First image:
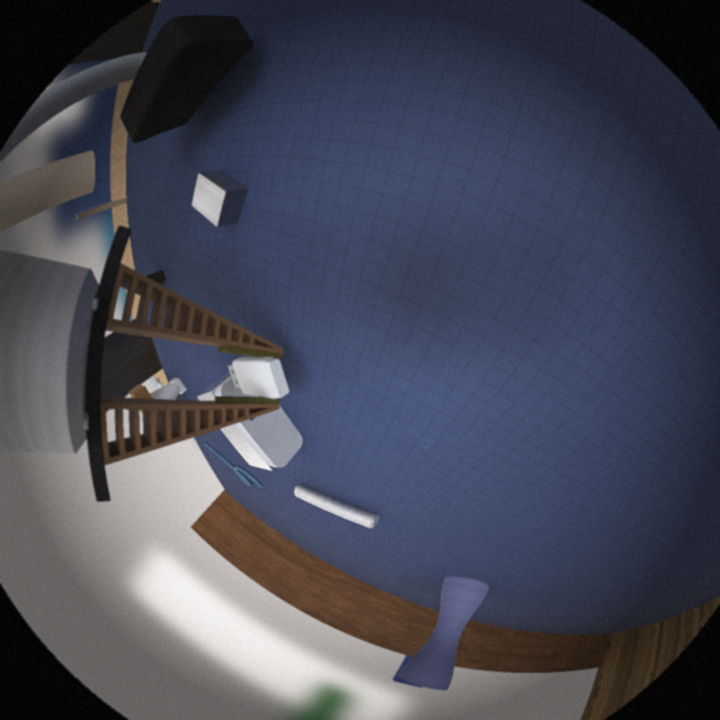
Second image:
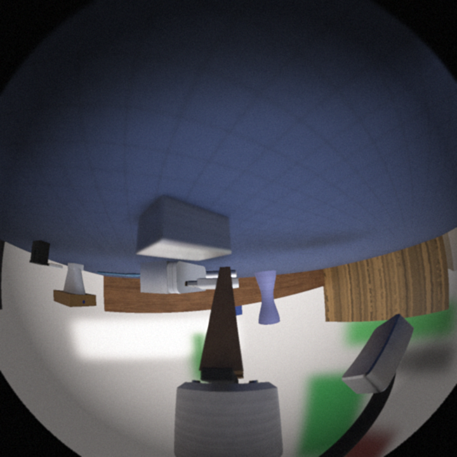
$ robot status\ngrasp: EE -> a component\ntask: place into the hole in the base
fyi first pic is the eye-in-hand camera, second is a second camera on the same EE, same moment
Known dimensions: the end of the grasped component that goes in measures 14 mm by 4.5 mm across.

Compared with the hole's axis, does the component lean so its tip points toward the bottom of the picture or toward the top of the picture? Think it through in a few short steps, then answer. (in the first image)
Tip at x=234, y=375
30 mm back along its center line: x=263, y=377
If it were straight, that would be at x=257, y=365
The difference has a component of 13.0 px toward the bottom of the picture
At about 2.04 px/mm, that's 13.0 / 2.04 = 6.4 mm
Its tail end leans asin(6.4 / 30) = 12° that way, so its tip points toward the top of the picture
Answer: up
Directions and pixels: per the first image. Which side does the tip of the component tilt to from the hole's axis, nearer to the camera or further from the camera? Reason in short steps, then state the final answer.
If it were straight, the component would be seen about 25° from end-on
It's seen about 29° from end-on
Its tail end leans 29 - 25 = 4° further from the camera, so its tip points nearer to the camera
Answer: nearer
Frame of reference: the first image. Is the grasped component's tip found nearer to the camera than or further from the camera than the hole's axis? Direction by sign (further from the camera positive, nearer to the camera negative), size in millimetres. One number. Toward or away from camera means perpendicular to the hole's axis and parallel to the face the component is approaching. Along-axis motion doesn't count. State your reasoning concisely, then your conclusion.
The first image: tip at x=234, y=375, hole at x=247, y=409
The second image: tip at x=189, y=284, hole at x=188, y=283
Let g be the gap along the axis, d the offset away from the first image's camera, and s the offset downward in the first image
s ≈ -22.1 mm
In the first image it looks -5.1 mm out along the axis: 0.43 g + 0.89 d + 0.13 s = -5.1
In the second image it looks 1.1 mm out along the axis: 0.87 g + 0.19 d + 0.46 s = 1.1
Solving: g = 15.1 mm, d = -9.8 mm
Answer: -9.8
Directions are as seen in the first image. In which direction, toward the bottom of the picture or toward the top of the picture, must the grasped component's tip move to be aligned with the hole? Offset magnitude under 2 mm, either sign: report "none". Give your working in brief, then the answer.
Tip at x=234, y=375, hole at x=247, y=409
Gap along the axis ≈ 15.1 mm
Pushed straight in, it lands at x=225, y=378
Its miss has a component of 35.0 px toward the top of the picture
Scale that way ≈ 1.58 px/mm
Offset = 35.0 / 1.58 = 22.2 mm
Answer: down
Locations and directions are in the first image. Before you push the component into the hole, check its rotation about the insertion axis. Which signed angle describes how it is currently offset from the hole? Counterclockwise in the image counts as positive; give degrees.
-9°
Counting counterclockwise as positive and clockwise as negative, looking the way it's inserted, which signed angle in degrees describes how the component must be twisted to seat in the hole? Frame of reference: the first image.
9°
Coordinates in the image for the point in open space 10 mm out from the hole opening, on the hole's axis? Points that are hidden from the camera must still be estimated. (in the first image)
x=254, y=408
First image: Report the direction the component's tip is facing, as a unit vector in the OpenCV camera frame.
[-0.85, -0.01, 0.53]
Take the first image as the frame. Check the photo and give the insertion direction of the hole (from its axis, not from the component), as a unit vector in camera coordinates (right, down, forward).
[-0.78, 0.18, 0.60]
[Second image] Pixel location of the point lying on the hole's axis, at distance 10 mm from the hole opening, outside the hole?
x=196, y=283
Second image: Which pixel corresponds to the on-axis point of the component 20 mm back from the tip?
x=211, y=283
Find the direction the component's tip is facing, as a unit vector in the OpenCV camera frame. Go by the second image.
[-1.00, 0.06, 0.02]
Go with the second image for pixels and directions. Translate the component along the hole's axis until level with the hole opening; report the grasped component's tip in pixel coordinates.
x=175, y=284
